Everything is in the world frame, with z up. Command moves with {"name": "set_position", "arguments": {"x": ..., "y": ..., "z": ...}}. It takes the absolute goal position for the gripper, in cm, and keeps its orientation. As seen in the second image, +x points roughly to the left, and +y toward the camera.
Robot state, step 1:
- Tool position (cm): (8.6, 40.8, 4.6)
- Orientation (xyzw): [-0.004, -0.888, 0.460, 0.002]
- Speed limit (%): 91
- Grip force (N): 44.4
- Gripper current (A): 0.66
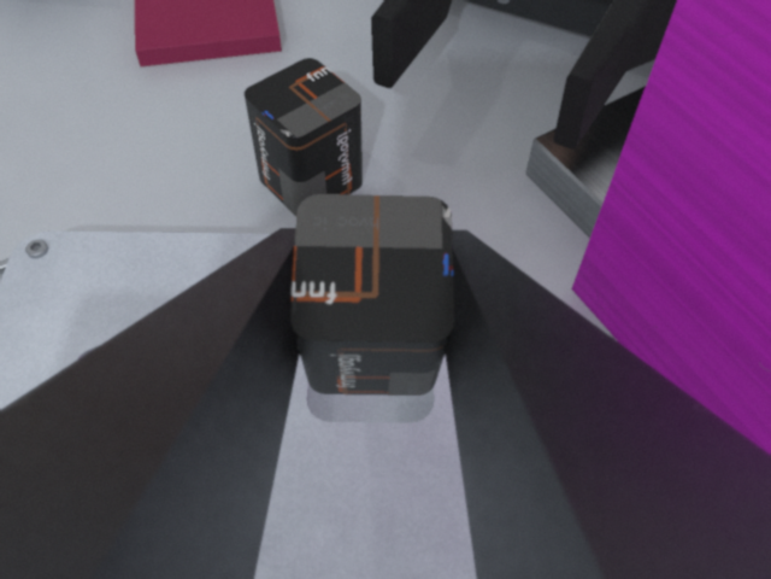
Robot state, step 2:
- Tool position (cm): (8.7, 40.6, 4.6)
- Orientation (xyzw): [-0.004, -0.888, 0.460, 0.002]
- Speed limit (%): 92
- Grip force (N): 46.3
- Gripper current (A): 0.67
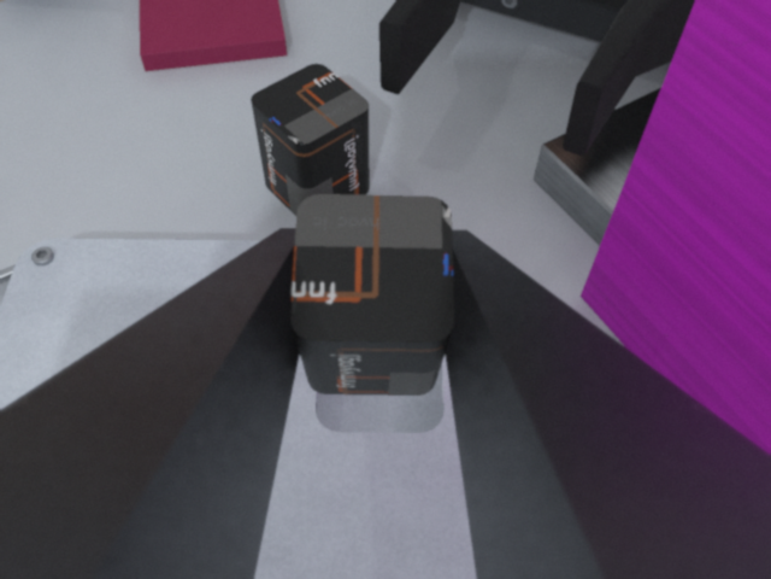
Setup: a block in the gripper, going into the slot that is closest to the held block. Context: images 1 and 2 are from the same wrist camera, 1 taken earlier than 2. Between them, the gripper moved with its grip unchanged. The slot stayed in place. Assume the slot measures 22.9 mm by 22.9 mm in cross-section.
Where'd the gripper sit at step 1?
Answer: (8.6, 40.8, 4.6)
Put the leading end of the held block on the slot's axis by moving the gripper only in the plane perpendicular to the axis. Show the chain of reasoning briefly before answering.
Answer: Now at (8.7, 40.6, 4.6)
Move by (-0.1, -0.5, 0.0)
x: 8.7 - 0.1 = 8.6
y: 40.6 - 0.5 = 40.1
z: 4.6 + 0.0 = 4.6
So: {"name": "set_position", "arguments": {"x": 8.6, "y": 40.1, "z": 4.6}}
